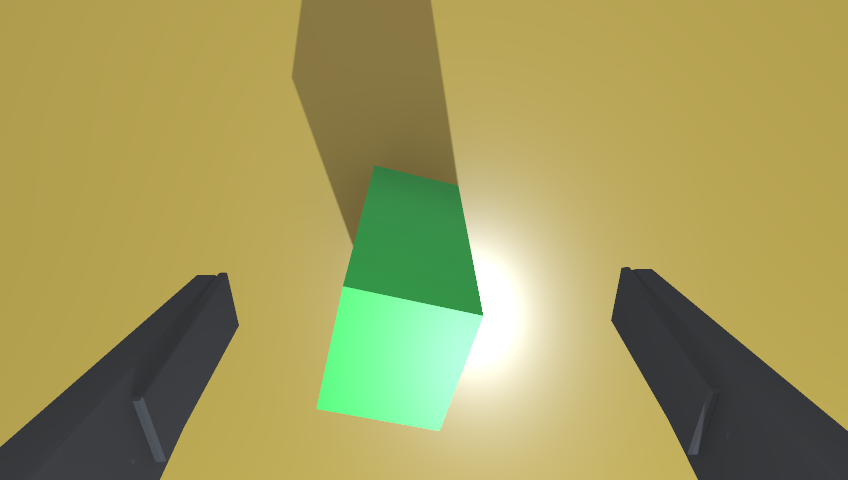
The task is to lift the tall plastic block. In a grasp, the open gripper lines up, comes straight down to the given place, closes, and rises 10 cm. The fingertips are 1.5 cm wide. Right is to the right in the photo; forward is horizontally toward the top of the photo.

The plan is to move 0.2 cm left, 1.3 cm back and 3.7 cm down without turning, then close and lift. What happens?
It's held firmly, and lifts cleanly.
